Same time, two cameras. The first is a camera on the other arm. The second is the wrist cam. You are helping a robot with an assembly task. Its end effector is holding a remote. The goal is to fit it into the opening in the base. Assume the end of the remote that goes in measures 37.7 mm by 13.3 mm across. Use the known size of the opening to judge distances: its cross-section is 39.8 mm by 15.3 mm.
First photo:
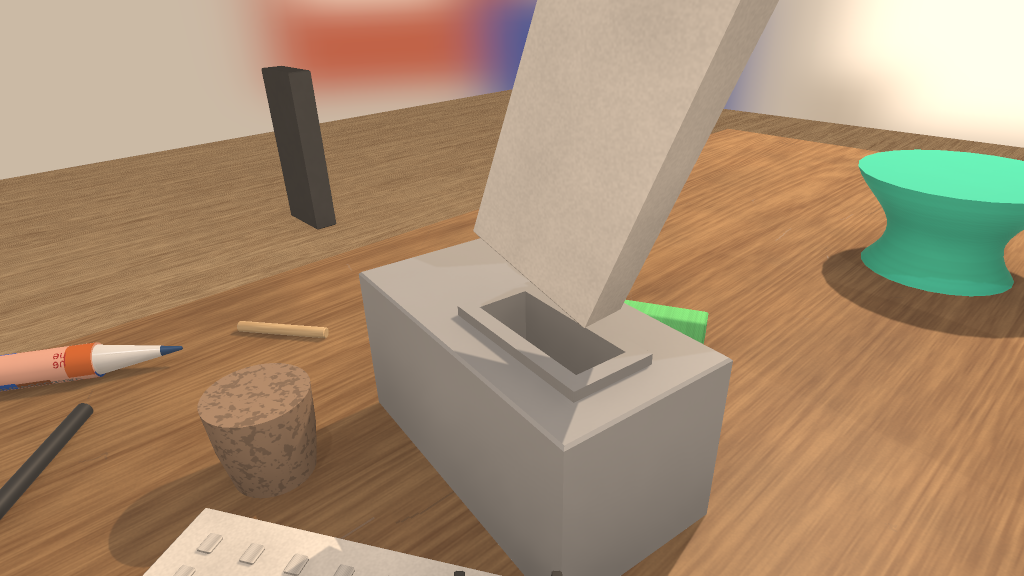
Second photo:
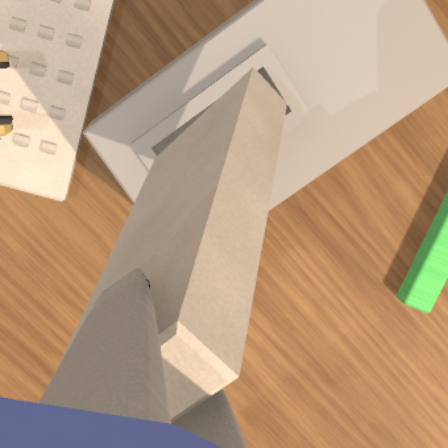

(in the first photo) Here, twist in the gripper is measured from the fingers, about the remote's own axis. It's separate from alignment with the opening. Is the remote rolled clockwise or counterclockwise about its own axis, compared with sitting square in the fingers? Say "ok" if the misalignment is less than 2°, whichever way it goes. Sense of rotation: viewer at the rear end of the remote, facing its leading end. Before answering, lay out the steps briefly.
Across its leading end, its midline runs from [494, 231] to [597, 318]
Square in the fingers, that would run from [502, 229] to [589, 322]
So it's rolled about 8° counterclockwise
Answer: Counterclockwise
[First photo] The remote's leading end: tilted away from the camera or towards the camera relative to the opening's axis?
Away
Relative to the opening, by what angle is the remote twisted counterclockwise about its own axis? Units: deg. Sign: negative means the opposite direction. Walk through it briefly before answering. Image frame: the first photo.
Across its leading end, its midline runs from [494, 231] to [597, 318]
Matched to the opening, that would run from [503, 229] to [588, 322]
So it's rolled about 10° counterclockwise
Answer: 10
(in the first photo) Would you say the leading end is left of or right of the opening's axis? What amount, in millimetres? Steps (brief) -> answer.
Leading end at [543, 272], opening at [547, 328]
Gap along the axis ≈ 16.4 mm
Pushed straight in, it lands at [543, 331]
Its miss has a component of 4.2 px left
Scale that way ≈ 3.98 px/mm
Offset = 4.2 / 3.98 = 1.1 mm
Answer: 1.1 mm left
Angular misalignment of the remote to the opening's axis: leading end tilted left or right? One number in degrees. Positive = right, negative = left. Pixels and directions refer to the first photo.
-17
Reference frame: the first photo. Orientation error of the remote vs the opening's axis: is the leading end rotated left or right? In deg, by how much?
17° left
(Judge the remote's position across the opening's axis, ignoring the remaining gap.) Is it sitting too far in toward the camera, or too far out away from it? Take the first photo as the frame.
Too far in toward the camera
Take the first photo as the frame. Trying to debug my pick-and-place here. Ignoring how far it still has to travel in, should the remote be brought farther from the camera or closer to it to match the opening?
Farther
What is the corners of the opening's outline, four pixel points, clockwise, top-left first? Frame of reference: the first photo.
[479, 307], [525, 291], [625, 352], [576, 375]
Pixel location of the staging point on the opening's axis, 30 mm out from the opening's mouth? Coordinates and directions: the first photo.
[547, 215]
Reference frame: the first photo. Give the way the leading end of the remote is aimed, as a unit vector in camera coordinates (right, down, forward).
[-0.26, 0.75, 0.61]
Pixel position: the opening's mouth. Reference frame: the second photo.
[221, 129]
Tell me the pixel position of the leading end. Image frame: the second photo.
[219, 129]
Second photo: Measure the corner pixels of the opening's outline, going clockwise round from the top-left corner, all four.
[151, 147], [263, 66], [291, 111], [180, 190]
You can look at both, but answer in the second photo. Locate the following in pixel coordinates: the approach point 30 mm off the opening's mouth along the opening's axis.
[231, 138]
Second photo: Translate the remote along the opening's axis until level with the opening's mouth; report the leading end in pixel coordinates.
[214, 125]
